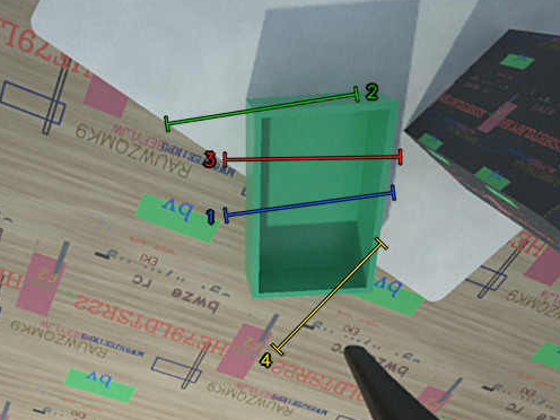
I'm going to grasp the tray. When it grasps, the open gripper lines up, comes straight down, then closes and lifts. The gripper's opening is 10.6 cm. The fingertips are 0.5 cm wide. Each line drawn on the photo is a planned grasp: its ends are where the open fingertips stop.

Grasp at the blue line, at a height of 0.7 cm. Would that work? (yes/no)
yes
